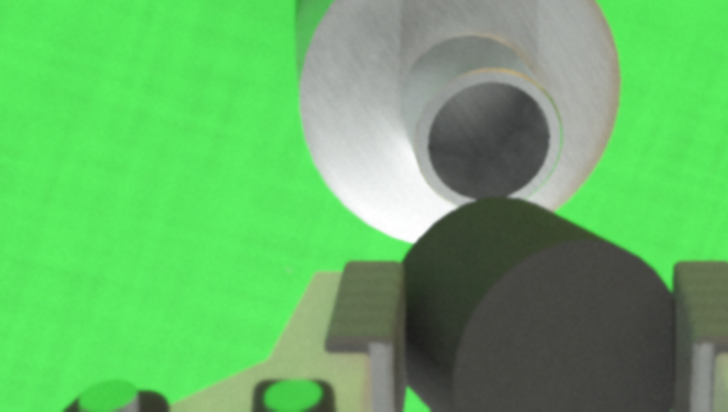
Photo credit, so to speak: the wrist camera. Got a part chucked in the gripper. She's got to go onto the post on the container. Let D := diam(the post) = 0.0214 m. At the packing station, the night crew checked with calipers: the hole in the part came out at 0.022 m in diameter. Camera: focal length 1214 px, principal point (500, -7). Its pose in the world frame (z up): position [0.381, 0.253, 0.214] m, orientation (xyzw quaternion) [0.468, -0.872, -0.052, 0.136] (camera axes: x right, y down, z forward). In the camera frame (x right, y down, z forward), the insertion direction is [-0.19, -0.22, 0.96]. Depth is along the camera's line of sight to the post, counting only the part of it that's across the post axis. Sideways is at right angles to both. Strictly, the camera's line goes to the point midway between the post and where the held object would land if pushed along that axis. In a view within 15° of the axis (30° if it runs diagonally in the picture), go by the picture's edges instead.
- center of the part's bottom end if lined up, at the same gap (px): (546, 248)
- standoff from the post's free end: 35.9 mm
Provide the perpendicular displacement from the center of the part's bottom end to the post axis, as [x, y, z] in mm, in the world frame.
[2.1, -8.9, 0.0]
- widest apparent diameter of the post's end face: 146 px
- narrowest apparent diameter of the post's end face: 135 px
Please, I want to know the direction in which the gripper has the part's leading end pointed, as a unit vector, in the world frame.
[0.00, 0.27, -0.96]
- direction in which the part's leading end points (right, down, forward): [-0.40, -0.06, 0.91]
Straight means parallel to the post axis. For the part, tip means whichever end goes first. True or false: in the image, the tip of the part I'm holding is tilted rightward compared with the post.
False
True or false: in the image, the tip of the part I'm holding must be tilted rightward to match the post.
True
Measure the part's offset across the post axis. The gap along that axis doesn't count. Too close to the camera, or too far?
Too far.
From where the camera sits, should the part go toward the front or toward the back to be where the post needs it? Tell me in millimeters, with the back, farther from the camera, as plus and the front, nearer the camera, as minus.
-3.5 mm
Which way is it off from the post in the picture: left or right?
Left
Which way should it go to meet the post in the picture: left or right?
Right
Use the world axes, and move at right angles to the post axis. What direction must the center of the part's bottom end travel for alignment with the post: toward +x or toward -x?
+x
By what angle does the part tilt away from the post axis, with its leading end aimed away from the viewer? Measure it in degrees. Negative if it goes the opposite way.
+3
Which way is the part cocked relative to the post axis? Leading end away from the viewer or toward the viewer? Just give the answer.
away
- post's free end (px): (489, 141)
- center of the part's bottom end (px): (491, 306)
